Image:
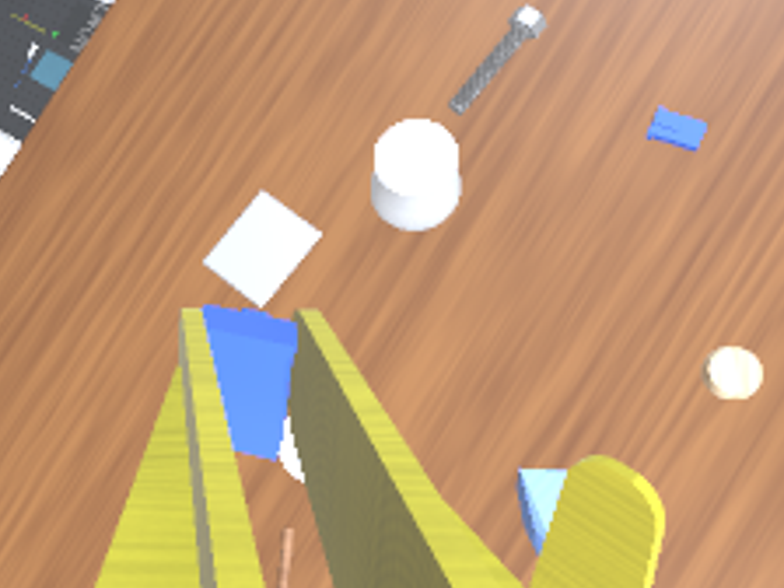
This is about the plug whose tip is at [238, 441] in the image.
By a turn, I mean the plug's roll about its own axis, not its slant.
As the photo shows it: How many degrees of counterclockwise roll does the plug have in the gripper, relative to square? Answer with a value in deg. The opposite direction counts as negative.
-20
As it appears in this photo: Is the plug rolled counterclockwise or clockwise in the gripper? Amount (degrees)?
clockwise, 20°
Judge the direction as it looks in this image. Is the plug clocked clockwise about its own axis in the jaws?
yes
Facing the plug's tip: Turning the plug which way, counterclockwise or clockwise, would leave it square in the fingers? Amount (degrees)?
clockwise, 20°
